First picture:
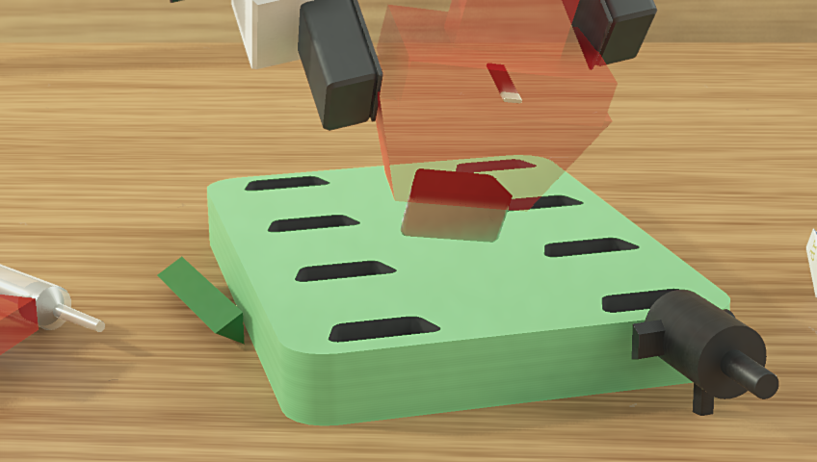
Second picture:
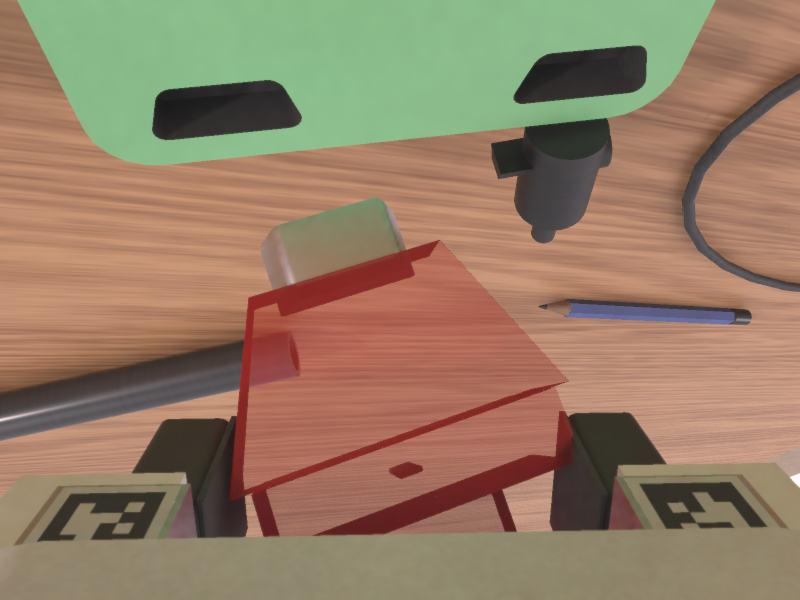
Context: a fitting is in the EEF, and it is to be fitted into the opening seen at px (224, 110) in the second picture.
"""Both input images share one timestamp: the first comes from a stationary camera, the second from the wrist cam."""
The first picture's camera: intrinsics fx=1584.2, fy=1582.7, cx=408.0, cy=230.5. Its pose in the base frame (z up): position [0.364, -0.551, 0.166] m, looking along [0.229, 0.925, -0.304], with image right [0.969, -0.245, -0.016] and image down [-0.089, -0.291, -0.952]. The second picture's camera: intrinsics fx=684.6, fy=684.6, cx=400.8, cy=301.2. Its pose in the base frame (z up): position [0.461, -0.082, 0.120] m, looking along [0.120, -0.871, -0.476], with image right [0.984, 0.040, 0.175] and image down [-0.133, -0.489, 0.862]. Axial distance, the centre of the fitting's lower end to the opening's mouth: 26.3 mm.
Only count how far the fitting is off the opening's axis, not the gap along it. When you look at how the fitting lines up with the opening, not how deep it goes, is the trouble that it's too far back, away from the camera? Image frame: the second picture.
Yes

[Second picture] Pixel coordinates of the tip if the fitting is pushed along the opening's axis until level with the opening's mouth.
(310, 113)

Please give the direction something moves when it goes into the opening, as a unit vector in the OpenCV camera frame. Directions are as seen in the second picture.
[-0.18, -0.86, 0.48]

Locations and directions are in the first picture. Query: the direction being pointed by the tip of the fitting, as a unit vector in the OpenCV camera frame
[-0.23, 0.81, 0.54]

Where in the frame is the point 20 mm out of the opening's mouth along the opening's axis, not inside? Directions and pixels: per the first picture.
(379, 254)

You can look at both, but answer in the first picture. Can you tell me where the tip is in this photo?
(445, 228)

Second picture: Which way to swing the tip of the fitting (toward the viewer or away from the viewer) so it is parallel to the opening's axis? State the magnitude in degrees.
19° away

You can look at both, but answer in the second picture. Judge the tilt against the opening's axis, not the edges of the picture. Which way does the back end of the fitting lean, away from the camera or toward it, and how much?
Away from the camera, 19 degrees.

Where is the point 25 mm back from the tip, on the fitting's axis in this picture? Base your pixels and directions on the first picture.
(470, 145)

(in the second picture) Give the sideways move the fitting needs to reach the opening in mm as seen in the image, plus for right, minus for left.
-16.5 mm

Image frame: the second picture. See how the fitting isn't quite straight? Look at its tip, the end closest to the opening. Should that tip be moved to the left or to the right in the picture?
Right

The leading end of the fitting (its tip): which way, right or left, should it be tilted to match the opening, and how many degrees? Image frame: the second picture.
Right, 11°

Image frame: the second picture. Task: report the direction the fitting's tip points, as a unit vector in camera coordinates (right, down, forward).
[-0.32, -0.94, 0.14]

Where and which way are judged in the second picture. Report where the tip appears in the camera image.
(326, 219)

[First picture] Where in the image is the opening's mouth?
(381, 328)

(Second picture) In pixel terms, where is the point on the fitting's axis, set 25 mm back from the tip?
(369, 348)

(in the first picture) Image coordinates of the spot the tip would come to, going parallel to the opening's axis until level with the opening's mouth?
(446, 325)

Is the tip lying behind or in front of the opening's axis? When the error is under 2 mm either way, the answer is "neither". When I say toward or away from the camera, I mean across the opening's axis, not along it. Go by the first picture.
neither

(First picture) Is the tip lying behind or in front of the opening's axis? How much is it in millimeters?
0.9 mm behind
